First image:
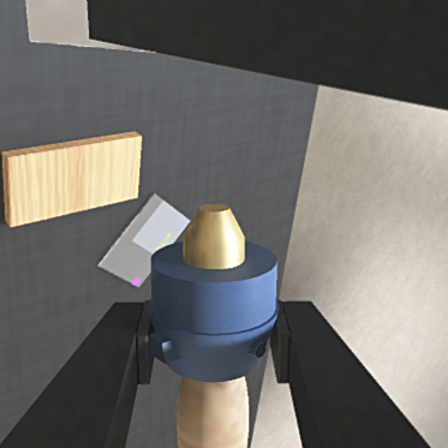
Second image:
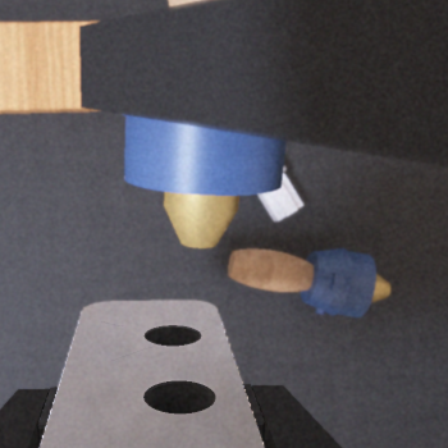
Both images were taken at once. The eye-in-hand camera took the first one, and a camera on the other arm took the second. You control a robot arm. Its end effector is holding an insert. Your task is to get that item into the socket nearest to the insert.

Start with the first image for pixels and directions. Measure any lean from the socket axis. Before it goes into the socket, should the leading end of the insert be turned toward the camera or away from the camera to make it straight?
toward

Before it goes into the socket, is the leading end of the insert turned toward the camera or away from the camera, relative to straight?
away

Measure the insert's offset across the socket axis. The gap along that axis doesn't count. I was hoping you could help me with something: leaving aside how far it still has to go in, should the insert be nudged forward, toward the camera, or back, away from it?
back

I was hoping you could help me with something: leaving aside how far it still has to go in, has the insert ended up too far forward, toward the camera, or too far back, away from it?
forward

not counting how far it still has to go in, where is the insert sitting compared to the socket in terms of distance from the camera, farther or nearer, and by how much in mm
nearer, 5 mm
